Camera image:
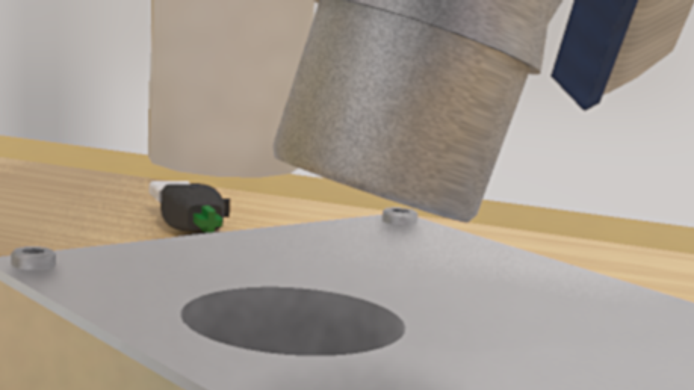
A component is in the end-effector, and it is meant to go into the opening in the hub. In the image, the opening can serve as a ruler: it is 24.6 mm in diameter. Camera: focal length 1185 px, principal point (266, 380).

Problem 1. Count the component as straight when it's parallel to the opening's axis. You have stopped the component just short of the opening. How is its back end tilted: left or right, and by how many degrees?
Right, 14°

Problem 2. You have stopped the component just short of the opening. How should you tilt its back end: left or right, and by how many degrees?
Left, 14°

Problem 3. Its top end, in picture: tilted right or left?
right

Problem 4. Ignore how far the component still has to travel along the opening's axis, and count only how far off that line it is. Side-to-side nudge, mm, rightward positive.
-7 mm

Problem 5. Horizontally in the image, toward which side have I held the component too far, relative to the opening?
The right.

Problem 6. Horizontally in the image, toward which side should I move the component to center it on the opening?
The left.

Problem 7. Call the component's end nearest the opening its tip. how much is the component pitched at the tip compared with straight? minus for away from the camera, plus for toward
+8°

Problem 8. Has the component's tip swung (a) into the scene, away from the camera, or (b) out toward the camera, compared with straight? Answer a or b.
b
